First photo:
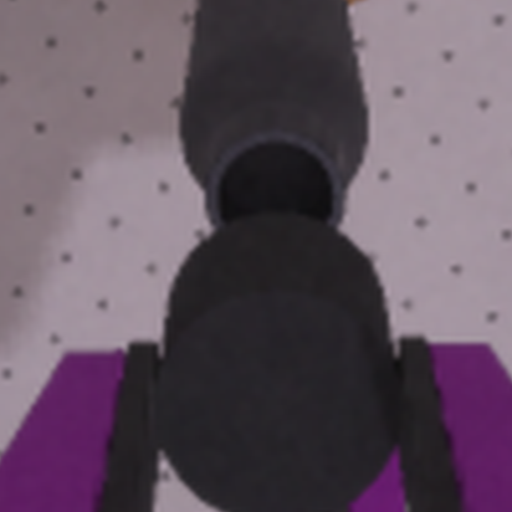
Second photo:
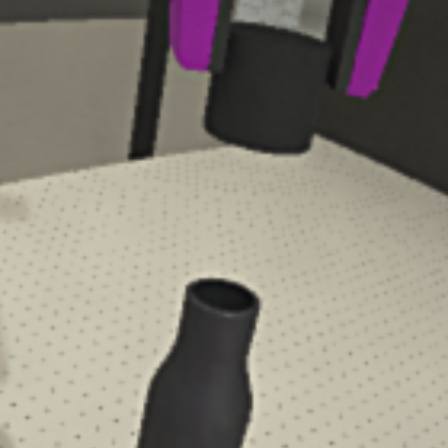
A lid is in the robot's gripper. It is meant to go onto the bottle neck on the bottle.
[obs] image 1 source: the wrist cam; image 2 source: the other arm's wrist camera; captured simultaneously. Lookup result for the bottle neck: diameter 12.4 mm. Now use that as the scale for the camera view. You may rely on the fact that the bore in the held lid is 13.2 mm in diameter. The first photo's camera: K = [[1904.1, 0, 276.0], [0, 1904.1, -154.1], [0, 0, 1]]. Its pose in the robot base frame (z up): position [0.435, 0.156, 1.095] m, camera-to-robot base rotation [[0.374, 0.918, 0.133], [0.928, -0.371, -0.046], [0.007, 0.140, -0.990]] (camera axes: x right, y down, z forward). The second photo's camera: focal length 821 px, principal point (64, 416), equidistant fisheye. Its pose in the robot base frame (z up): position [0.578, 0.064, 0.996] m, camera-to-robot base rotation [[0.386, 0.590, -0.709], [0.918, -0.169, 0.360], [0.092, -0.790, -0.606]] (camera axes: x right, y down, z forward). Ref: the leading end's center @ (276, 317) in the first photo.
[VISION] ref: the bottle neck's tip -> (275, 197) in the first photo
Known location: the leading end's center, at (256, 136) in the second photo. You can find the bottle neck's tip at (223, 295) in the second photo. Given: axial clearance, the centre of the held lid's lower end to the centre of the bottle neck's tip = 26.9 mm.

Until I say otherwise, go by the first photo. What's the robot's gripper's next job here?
It's lined up and straight, so push it straight on.
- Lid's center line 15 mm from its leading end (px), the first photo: (278, 405)
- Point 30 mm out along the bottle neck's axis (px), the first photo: (278, 334)
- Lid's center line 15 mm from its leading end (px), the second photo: (275, 38)
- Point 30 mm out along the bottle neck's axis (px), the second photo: (260, 116)
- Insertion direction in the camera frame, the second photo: [-0.09, 0.79, 0.61]
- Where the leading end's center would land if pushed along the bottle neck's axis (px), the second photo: (223, 295)
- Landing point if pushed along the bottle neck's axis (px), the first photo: (274, 197)
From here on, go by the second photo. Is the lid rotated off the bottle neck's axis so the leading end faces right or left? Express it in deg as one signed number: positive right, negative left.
0
